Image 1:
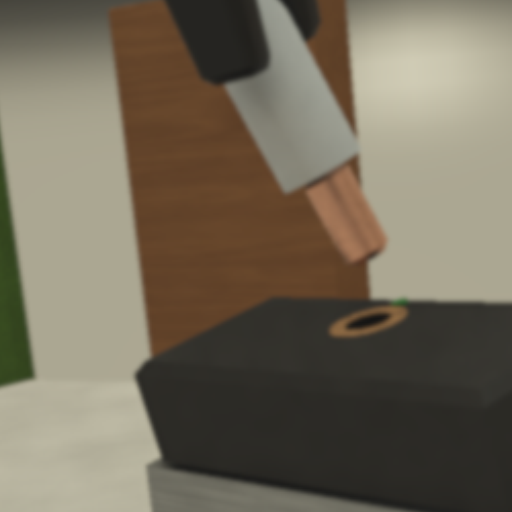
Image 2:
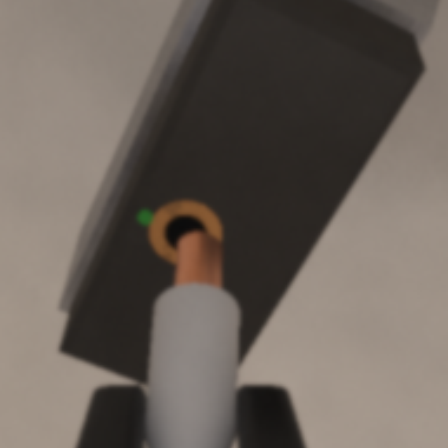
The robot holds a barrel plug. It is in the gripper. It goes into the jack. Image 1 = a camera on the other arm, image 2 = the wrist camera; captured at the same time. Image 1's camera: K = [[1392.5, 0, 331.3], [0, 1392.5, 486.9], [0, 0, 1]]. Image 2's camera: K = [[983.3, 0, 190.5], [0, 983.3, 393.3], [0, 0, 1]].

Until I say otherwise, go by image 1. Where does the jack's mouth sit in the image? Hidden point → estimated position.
(368, 321)
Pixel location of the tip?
(370, 257)
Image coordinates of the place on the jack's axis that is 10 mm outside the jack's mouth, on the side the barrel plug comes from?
(347, 240)
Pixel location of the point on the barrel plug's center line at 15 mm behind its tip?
(305, 139)
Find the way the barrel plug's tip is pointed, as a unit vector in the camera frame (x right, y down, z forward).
[0.49, 0.83, 0.25]
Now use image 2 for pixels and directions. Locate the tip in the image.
(200, 243)
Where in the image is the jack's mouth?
(185, 233)
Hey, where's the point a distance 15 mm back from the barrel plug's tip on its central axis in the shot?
(195, 338)
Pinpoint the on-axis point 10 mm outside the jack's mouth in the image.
(180, 274)
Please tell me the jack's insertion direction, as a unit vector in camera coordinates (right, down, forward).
[0.06, -0.63, 0.78]
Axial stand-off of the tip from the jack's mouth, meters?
0.008 m
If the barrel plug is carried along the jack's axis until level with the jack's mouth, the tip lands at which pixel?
(203, 211)
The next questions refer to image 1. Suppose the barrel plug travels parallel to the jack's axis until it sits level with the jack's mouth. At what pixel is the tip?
(387, 324)
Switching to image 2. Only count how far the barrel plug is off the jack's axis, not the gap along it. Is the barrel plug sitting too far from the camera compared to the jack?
No
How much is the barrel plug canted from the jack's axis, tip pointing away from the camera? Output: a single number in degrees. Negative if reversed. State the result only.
-15
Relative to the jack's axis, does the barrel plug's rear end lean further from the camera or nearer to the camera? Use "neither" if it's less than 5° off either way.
further
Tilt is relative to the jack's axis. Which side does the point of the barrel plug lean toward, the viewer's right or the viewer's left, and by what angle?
The viewer's left, 2°
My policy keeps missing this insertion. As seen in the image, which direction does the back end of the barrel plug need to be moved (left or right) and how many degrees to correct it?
Left, 2 degrees
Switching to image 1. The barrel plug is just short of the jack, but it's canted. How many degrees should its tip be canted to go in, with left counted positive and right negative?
+14°
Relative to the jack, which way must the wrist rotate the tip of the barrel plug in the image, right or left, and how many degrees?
Left, 14 degrees
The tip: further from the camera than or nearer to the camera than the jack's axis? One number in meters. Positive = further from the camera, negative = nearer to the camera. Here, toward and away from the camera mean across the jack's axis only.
-0.003
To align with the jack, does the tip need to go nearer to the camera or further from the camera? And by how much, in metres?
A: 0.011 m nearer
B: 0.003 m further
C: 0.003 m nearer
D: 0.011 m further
B
